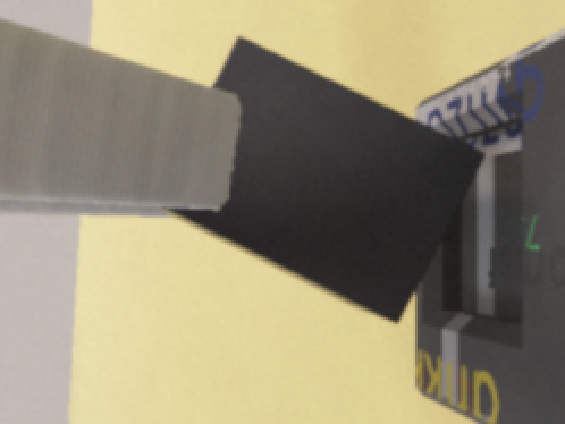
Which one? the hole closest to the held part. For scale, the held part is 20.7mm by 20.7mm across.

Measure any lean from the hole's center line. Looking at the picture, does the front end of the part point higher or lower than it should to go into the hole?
lower
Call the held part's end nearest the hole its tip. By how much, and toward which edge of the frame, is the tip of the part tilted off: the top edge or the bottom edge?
27° toward the bottom edge
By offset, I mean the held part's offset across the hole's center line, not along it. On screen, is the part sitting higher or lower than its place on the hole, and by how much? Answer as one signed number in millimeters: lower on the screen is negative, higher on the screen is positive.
-2 mm
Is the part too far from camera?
Yes
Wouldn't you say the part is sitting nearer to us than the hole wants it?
No
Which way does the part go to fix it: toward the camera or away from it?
Toward the camera, 1 mm.
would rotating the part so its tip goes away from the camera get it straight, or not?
yes
